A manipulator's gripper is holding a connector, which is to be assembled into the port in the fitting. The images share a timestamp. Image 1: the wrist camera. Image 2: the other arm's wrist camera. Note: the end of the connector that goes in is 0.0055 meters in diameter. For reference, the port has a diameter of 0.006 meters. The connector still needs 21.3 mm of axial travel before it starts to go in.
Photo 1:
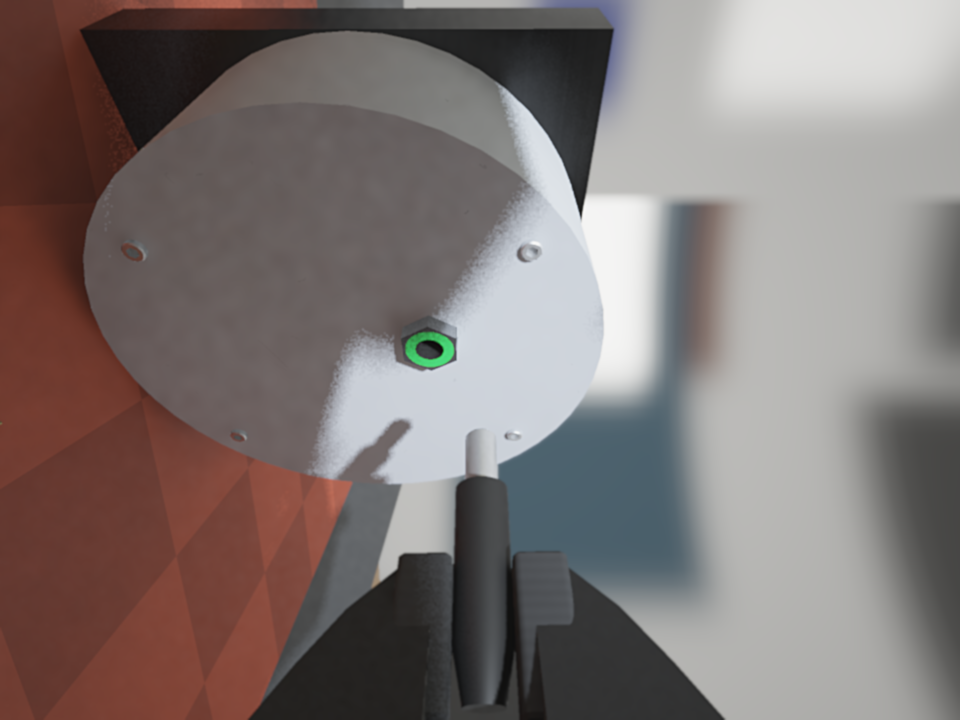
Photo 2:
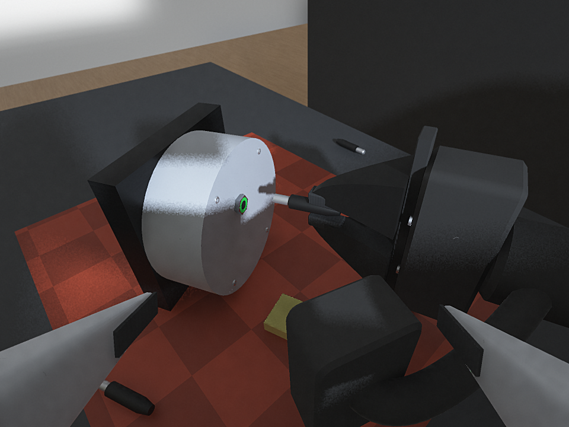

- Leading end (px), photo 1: (480,434)
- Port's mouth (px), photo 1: (429,349)
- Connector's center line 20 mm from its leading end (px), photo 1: (482,543)
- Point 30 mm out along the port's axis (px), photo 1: (418,476)
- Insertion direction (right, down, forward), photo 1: [0.00, -0.71, 0.70]
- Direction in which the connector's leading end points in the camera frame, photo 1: [0.00, -0.71, 0.70]
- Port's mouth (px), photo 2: (243,205)
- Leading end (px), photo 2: (273,197)
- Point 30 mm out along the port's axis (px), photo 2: (287,214)
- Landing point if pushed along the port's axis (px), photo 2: (241,191)
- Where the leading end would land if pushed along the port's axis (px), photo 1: (479,350)
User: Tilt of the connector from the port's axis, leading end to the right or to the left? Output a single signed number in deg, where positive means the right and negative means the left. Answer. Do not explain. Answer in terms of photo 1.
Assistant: 0
